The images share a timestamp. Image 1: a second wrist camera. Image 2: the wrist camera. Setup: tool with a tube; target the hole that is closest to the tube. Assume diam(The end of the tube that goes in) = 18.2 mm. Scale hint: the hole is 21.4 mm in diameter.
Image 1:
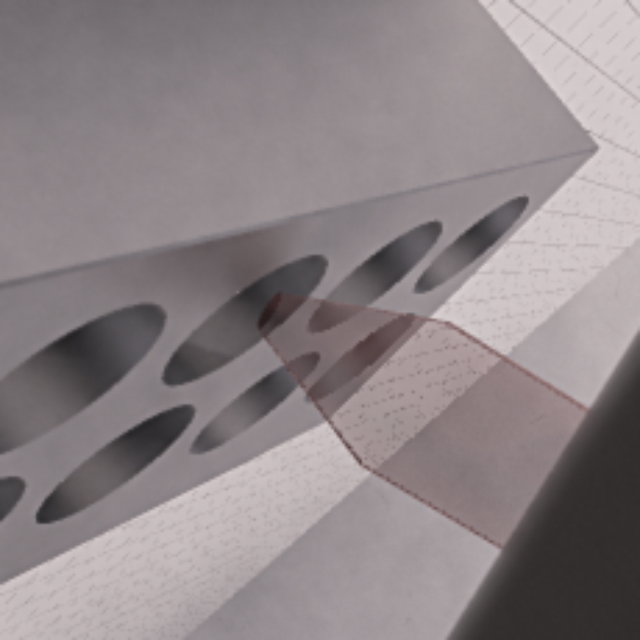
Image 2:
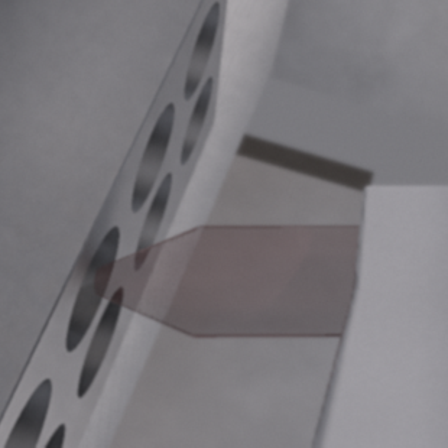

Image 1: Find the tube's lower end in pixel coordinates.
(269, 310)
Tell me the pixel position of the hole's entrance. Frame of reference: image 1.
(247, 321)
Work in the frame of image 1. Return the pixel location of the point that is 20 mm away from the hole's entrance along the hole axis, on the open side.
(373, 465)
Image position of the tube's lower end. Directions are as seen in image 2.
(99, 281)
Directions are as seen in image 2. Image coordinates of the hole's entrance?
(94, 288)
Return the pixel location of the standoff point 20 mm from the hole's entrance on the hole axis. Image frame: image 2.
(211, 319)
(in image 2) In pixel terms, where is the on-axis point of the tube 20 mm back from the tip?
(221, 280)
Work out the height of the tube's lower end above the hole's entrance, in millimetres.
0.9
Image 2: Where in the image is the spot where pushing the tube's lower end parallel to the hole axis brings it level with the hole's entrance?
(94, 279)
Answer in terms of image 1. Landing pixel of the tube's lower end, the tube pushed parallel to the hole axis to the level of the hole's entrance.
(263, 304)
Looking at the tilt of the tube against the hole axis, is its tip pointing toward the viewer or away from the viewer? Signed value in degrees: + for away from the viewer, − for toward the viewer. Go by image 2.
+10.9
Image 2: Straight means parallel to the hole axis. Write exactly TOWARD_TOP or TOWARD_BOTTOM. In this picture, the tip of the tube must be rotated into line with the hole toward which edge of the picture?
TOWARD_TOP
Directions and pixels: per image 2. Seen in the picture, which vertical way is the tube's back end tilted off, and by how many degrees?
Up, 14.7°
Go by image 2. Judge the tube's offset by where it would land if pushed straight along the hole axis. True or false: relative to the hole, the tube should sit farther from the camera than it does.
True
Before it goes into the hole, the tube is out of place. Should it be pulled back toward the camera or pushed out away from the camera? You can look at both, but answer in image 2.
Pushed out
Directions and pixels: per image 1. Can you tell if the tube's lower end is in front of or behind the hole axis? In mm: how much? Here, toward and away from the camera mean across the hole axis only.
1.3 mm in front
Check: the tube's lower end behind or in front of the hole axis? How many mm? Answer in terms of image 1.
1.3 mm in front
